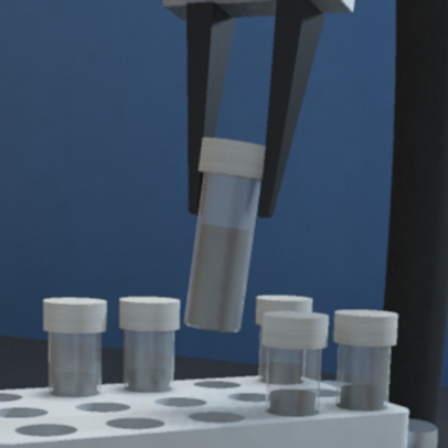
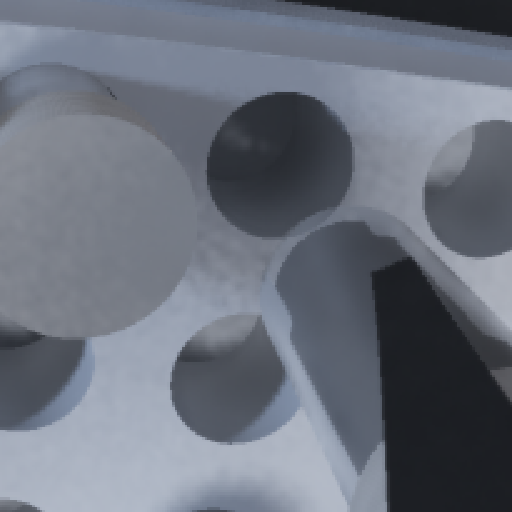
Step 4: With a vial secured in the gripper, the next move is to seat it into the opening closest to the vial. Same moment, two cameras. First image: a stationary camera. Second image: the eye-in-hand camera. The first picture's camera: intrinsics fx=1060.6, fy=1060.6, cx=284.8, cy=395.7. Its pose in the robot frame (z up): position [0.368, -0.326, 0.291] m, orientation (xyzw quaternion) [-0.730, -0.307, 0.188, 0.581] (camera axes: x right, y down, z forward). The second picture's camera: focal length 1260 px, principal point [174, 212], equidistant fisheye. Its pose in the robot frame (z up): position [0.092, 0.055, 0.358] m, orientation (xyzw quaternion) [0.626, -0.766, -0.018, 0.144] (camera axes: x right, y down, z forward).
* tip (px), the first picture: [211, 328]
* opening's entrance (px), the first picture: [216, 417]
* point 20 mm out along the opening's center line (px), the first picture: [218, 373]
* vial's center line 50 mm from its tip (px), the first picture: [226, 216]
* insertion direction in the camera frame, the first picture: [-0.04, 0.98, 0.18]
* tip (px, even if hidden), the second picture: [346, 290]
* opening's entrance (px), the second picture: [281, 166]
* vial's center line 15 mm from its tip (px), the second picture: [371, 325]
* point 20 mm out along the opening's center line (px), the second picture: [315, 201]
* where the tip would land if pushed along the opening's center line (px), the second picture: [273, 207]
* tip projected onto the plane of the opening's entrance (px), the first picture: [209, 414]
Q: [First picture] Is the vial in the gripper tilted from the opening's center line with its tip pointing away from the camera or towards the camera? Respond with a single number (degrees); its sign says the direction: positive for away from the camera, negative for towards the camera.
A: -1
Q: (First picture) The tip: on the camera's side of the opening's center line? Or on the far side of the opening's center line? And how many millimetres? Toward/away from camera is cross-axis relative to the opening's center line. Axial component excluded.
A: far side, 6.5 mm
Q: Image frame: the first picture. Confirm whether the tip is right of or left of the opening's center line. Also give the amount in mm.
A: left, 3.3 mm
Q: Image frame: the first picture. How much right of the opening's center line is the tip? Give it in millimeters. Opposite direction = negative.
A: -3.3
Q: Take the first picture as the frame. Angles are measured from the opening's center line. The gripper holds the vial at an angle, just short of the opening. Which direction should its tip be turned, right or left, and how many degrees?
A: Right, 6 degrees
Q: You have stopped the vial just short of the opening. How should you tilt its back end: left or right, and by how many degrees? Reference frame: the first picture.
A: Left, 6°
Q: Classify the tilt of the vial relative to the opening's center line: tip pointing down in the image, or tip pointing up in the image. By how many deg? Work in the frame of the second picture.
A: down, 3 deg
